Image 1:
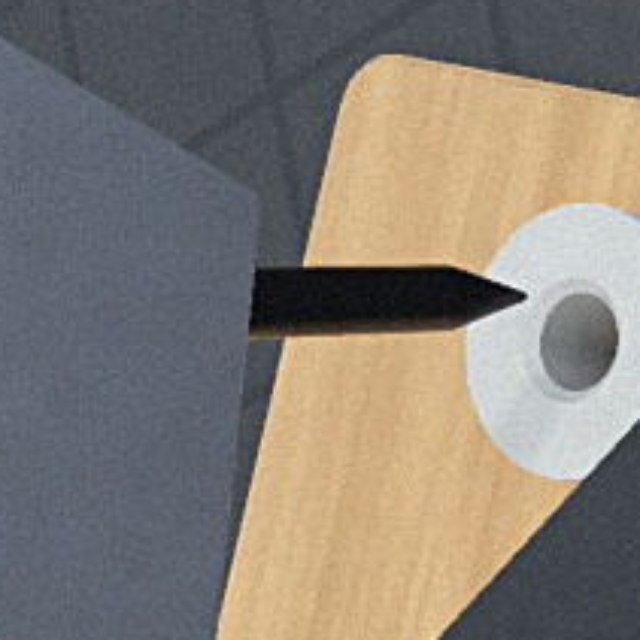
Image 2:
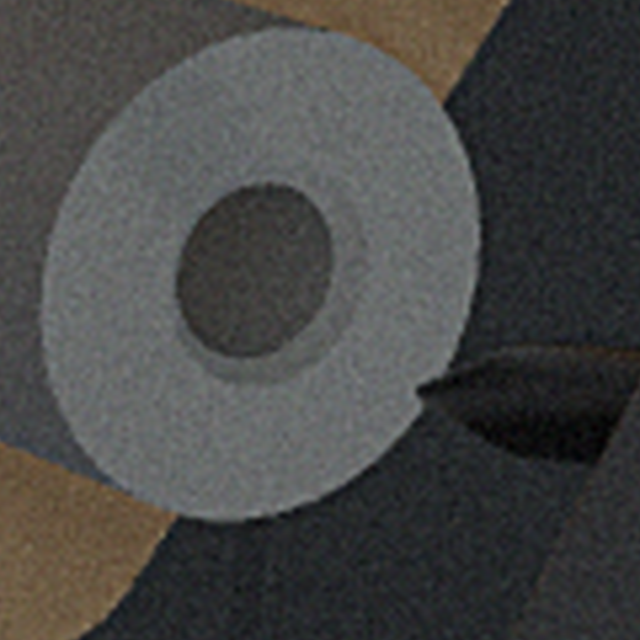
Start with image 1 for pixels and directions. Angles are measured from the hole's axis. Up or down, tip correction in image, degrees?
Down 9°

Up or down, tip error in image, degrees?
Up 9°

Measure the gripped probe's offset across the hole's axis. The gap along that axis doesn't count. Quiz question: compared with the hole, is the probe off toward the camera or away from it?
Toward it

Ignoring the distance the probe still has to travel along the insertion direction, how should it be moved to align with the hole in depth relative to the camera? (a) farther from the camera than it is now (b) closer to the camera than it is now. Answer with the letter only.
a

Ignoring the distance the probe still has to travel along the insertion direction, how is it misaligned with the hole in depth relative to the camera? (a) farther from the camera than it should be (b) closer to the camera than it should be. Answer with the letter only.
b

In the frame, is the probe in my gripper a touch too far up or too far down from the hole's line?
up

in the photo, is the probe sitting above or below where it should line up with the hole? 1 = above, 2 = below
1

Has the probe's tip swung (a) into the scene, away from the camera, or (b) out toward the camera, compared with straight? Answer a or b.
b
